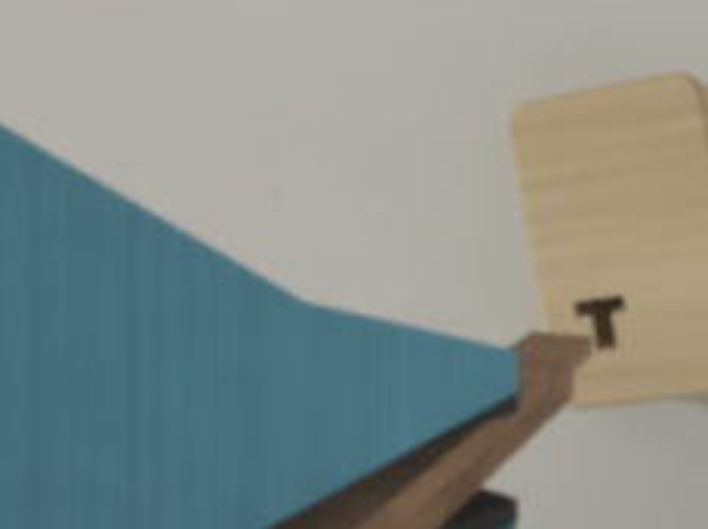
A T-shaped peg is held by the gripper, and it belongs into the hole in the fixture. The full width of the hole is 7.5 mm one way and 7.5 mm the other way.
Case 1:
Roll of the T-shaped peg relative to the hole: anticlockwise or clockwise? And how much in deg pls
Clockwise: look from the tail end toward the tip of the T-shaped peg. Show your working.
Across its tip, its midline runs from (562, 395) to (562, 332)
Matched to the hole, that would run from (568, 395) to (557, 333)
So it's rolled about 11° clockwise
Answer: 11° clockwise
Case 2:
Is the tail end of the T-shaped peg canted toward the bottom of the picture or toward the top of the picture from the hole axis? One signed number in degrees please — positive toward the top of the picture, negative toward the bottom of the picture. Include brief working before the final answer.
Tip at (562, 364)
50 mm back along its center line: (385, 510)
If it were straight, that would be at (453, 472)
The difference has a component of 45.7 px toward the bottom of the picture
At about 13.6 px/mm, that's 45.7 / 13.6 = 3.4 mm
Its tail end leans asin(3.4 / 50) = 4° that way, so its tip points toward the top of the picture
Answer: -4
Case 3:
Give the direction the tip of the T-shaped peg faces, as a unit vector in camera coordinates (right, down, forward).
[0.40, 0.00, 0.92]
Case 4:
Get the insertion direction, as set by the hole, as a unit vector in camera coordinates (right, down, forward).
[0.30, 0.07, 0.95]
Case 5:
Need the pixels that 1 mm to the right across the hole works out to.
6.8
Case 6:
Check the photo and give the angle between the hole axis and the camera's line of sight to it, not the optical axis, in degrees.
10
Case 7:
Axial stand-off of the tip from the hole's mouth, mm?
Can't tell exactly from nearly end-on: probably 32 to 50 mm. A look from the side would help.
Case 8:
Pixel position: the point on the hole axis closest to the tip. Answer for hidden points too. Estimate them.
(562, 363)
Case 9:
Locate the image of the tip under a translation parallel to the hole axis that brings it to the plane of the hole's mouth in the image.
(603, 324)
